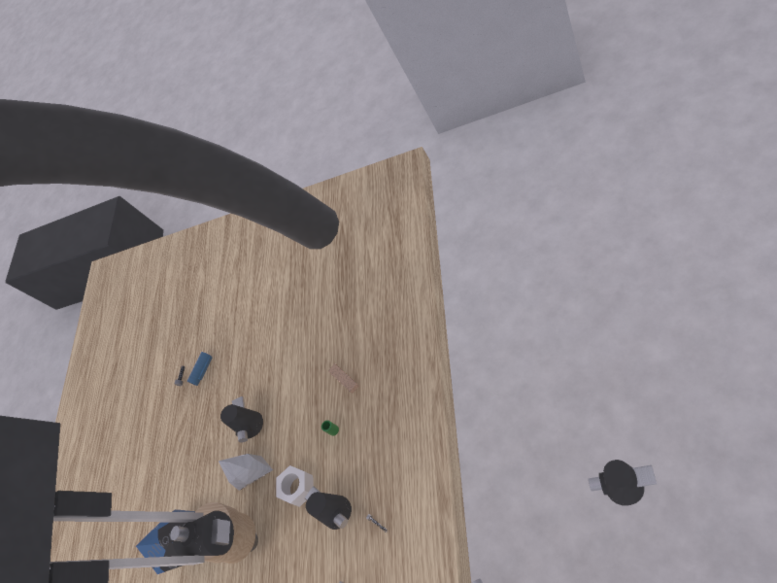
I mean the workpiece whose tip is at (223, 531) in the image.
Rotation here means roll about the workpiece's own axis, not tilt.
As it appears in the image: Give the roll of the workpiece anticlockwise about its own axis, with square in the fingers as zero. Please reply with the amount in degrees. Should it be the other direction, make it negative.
-8
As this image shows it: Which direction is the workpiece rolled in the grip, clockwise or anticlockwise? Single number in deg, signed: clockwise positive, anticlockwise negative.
8
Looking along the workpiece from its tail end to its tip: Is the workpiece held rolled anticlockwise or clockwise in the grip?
Anticlockwise
